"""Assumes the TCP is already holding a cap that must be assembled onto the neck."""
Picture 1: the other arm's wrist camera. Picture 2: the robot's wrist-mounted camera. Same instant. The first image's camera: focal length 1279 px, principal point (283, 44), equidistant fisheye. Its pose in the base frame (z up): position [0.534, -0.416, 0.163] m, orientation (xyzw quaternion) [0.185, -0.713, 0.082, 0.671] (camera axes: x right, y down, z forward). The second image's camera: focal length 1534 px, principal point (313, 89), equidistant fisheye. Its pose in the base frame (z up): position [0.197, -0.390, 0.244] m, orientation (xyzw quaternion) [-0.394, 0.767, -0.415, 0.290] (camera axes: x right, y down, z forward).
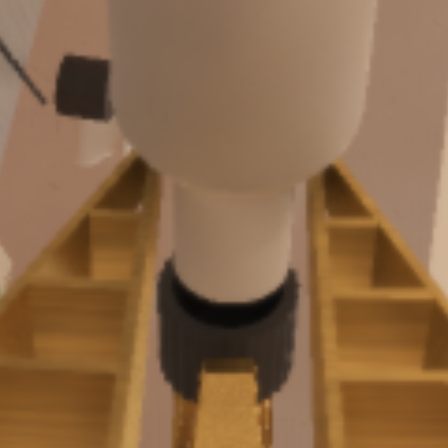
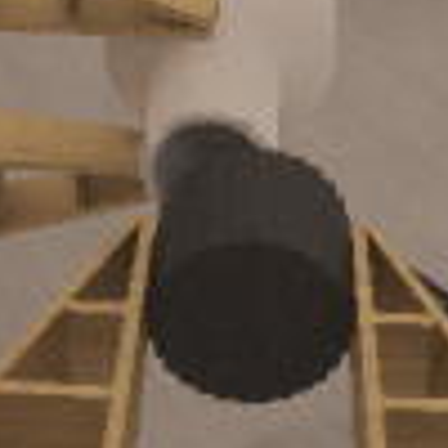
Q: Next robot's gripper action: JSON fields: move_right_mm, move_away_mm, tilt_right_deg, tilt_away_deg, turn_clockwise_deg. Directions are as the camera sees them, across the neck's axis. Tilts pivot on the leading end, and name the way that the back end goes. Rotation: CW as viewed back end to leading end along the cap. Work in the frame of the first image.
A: {"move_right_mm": 0.3, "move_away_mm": -5.9, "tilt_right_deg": 0, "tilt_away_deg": 0, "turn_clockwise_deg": 0}
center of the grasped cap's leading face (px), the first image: (228, 285)
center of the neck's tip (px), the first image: (231, 261)
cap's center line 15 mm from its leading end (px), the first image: (226, 344)
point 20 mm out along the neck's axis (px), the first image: (228, 345)
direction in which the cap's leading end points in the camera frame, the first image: [0.05, -0.79, -0.61]
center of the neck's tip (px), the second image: (208, 170)
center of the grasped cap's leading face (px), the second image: (253, 228)
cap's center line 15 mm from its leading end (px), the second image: (250, 305)
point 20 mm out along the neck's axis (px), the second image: (200, 264)
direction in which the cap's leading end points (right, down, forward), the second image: [-0.01, -0.49, 0.87]
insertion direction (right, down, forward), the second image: [-0.01, -0.49, 0.87]
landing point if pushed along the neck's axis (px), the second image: (255, 173)
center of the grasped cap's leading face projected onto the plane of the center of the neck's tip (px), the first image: (230, 233)
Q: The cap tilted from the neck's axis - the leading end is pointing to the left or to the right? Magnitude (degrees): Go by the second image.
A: 0 deg
